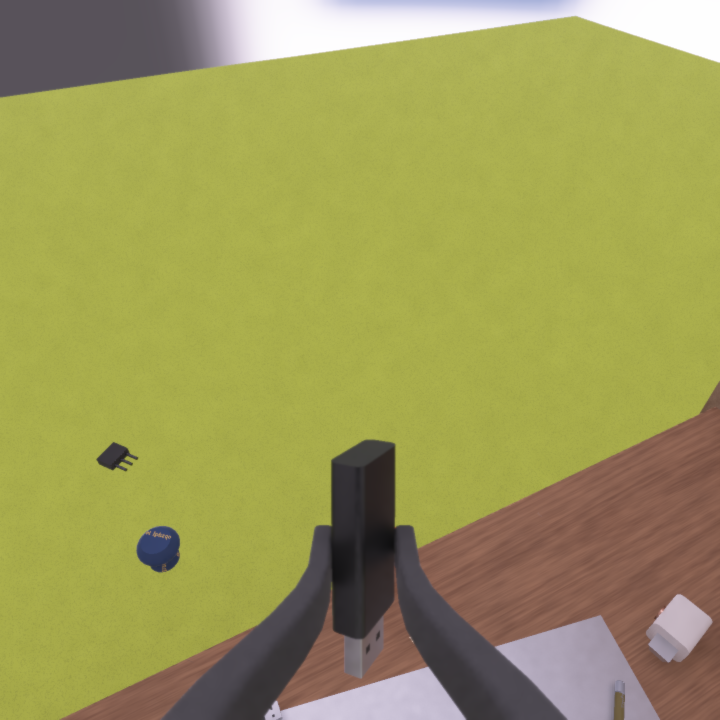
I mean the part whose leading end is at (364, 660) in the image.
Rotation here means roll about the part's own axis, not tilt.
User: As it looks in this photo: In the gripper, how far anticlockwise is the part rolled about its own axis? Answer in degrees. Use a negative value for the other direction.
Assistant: -27
